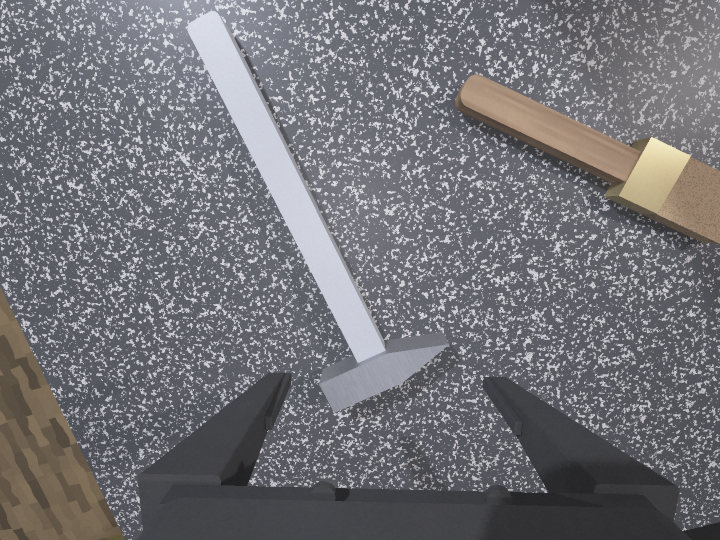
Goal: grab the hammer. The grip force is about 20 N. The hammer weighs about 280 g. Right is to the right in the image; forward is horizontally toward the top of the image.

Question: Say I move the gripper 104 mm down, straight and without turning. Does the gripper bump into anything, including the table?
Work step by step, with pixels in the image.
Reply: Path of the gripper's tip: (386, 379) to (377, 306)
Height above the table: 98 mm to -6 mm
After 98 mm, a finger hits the table at (318, 305).
Answer: Yes

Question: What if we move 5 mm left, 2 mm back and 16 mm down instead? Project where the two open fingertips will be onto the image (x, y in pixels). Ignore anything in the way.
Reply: (288, 365) and (459, 368)

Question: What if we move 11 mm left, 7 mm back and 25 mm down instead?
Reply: (280, 366) and (440, 369)
